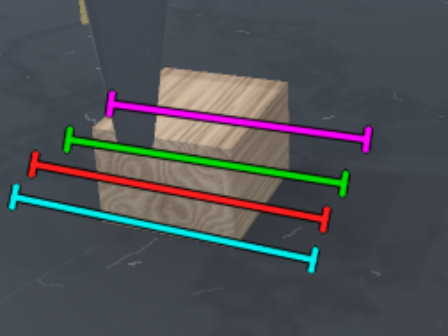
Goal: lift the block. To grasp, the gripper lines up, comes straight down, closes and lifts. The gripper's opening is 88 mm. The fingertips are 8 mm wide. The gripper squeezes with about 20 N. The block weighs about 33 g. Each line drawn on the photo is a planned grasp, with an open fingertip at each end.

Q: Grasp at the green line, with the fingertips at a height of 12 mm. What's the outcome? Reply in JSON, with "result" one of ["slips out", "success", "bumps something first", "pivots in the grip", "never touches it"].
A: {"result": "success"}
